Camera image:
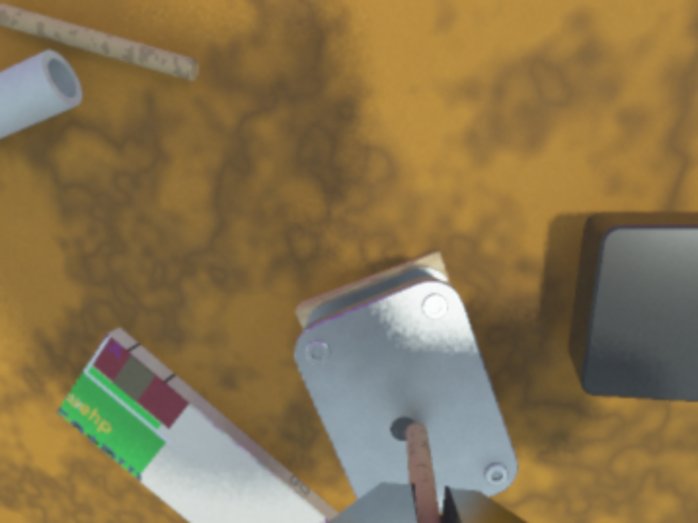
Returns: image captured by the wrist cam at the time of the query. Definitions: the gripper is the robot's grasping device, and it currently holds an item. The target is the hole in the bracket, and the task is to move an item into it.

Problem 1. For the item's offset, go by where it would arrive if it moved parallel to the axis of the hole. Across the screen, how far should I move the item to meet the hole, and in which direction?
2.7 mm to the left

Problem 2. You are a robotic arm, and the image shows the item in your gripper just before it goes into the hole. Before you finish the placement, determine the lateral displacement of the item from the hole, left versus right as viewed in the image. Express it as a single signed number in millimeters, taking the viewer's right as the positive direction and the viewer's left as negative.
+2.7 mm

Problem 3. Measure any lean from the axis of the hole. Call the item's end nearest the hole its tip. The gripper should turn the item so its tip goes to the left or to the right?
So the tip goes to the left.

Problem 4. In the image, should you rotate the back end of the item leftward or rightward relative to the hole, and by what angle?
Rightward, 2°
